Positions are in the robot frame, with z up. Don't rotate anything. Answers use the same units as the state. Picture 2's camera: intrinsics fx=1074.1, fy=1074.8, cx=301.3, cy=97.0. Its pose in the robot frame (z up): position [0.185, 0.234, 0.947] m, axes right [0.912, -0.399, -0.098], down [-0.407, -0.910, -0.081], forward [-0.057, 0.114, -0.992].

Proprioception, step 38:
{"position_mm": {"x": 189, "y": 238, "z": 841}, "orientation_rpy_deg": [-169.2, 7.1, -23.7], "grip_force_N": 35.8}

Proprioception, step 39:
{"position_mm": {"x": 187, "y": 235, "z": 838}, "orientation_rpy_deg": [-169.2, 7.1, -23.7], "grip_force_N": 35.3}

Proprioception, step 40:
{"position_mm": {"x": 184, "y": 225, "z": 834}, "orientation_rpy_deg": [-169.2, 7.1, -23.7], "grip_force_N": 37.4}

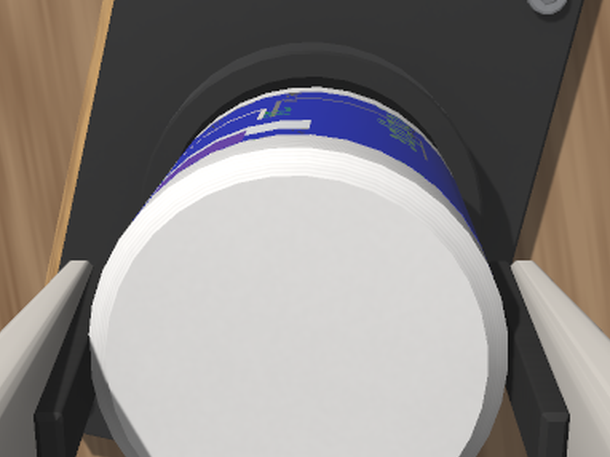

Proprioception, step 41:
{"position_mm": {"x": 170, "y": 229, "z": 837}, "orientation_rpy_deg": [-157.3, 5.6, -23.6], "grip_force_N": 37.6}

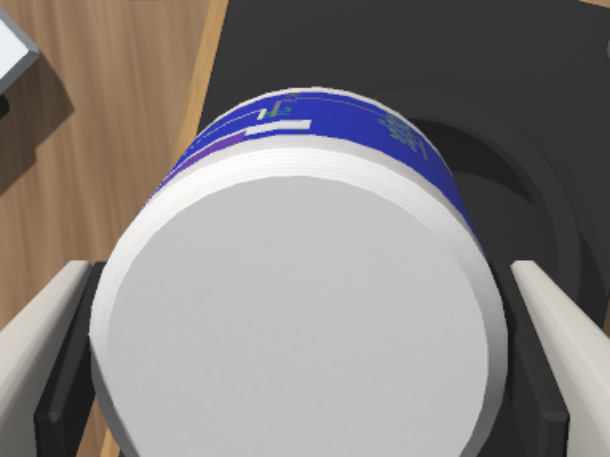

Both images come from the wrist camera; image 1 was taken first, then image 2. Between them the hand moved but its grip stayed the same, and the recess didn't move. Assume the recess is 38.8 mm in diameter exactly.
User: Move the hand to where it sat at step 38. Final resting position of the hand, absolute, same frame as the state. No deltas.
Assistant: {"x": 189, "y": 238, "z": 841}
